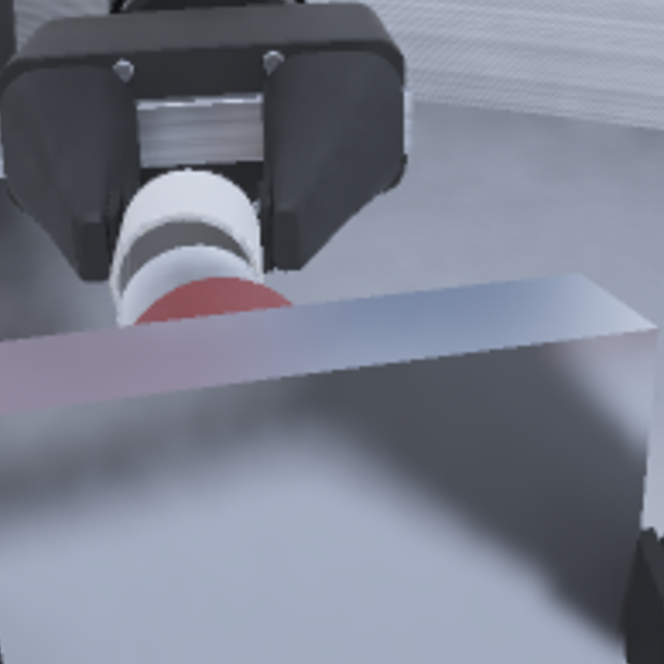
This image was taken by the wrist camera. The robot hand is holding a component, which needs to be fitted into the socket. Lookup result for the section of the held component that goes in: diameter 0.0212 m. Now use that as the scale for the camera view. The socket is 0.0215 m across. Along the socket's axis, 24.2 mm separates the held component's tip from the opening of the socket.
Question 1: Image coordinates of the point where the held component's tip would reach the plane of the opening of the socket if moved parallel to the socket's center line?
(198, 253)

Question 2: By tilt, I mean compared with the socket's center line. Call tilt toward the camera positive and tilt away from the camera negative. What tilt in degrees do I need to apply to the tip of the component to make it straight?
+5.5°

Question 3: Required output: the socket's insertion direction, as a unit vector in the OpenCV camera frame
[-0.10, -0.45, 0.89]

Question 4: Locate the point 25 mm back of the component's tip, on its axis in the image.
(224, 388)

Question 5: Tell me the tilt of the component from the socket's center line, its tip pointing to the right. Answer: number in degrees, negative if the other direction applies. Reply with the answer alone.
-9.6

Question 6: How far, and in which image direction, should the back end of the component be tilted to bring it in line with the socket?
9.6° to the left

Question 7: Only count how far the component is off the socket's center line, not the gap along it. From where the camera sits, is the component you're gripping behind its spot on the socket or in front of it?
In front

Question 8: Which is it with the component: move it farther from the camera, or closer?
Move it farther from the camera, 5 mm.

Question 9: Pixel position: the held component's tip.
(193, 317)

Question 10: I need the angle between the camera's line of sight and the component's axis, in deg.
21.2°

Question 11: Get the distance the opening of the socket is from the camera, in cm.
18.9 cm

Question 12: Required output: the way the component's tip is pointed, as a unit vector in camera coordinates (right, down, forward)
[-0.28, -0.37, 0.89]

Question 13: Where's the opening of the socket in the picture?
(186, 284)

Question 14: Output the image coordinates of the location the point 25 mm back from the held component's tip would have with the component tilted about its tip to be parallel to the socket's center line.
(187, 404)
